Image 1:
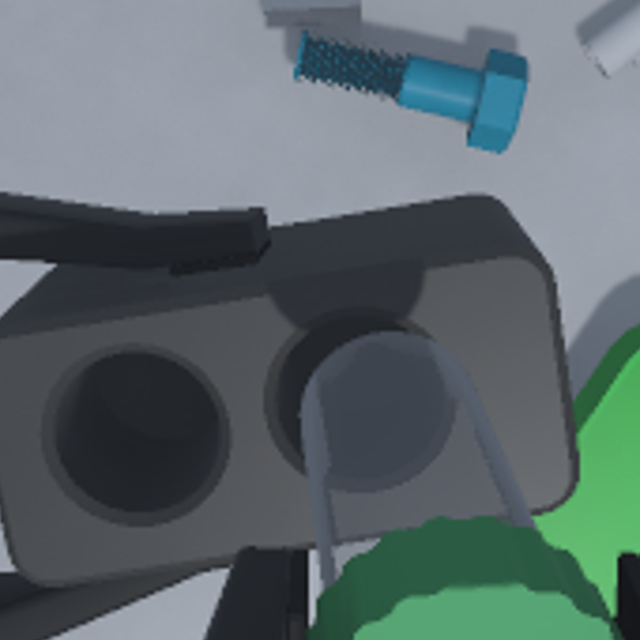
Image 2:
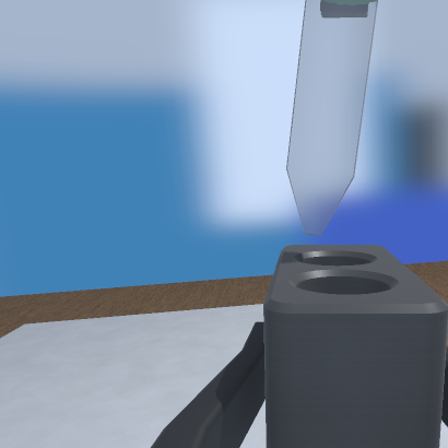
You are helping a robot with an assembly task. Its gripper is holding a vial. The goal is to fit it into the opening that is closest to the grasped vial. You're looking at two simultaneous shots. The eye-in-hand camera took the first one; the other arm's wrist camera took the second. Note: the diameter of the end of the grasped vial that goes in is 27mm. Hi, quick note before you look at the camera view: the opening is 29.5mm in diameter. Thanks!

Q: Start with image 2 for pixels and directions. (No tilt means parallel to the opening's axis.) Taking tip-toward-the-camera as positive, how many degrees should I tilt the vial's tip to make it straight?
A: -4 degrees
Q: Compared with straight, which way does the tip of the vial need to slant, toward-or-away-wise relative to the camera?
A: Away from the camera
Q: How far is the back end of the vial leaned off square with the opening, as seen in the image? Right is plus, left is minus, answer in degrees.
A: 7°
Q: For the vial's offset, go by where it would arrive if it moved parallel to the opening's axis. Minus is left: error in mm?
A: -9 mm
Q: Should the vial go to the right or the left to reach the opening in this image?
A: The right
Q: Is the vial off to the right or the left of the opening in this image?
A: The left
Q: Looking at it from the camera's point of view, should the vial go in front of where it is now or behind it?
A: front
